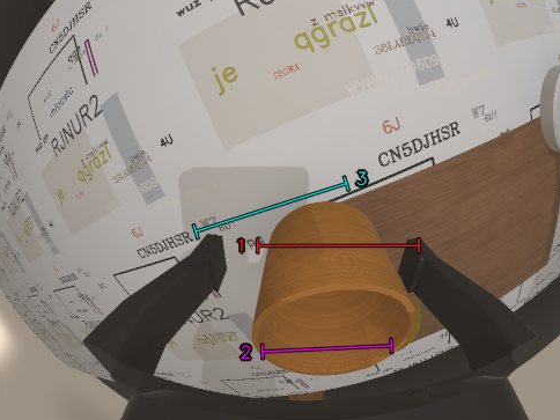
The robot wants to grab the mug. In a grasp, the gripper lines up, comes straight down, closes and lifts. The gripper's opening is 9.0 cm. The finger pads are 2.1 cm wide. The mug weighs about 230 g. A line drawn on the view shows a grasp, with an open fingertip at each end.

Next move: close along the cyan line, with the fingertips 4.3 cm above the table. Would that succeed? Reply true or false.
false
